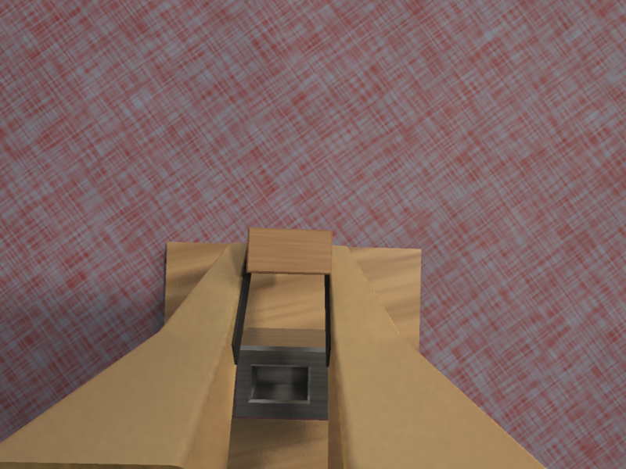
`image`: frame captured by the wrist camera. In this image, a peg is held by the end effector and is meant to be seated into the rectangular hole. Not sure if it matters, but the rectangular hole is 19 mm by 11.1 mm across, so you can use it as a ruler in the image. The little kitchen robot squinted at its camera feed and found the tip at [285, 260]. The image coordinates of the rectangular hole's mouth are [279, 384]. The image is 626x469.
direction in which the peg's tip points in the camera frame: [-0.08, 0.09, 0.99]
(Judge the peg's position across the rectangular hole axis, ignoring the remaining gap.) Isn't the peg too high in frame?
Yes
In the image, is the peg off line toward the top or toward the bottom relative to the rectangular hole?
Toward the top
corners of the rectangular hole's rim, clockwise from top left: [251, 366], [308, 368], [307, 401], [250, 400]
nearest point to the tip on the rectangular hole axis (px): [278, 387]
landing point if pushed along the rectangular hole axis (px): [285, 260]
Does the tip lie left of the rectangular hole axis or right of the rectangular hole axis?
right
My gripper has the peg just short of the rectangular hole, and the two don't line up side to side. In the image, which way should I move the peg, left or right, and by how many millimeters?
Left, 2.1 mm
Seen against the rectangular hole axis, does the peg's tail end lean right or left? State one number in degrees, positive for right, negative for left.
+4.0
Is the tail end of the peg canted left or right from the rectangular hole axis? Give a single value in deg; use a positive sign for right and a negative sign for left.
+4.0
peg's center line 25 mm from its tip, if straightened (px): [280, 264]
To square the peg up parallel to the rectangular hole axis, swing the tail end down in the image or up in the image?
down
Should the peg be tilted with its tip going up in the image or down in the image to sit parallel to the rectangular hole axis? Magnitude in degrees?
4.1° up
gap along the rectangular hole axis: 3.9 mm
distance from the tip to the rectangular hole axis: 41.5 mm
